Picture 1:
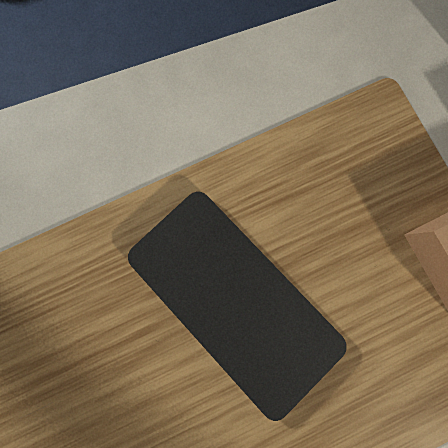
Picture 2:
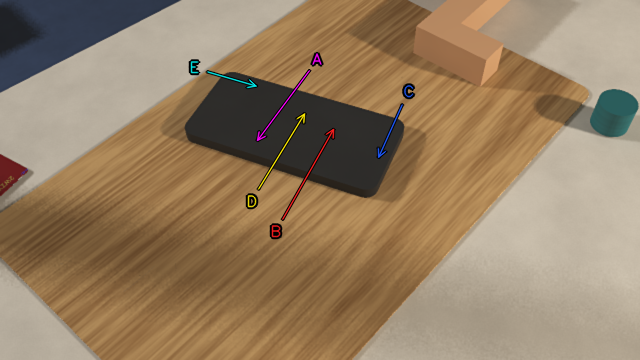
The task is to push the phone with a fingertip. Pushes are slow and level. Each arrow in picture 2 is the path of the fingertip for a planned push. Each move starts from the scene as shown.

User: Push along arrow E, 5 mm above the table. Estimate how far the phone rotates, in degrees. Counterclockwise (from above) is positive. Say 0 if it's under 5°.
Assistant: -9

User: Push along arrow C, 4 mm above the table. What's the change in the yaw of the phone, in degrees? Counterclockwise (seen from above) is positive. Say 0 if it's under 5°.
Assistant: -24
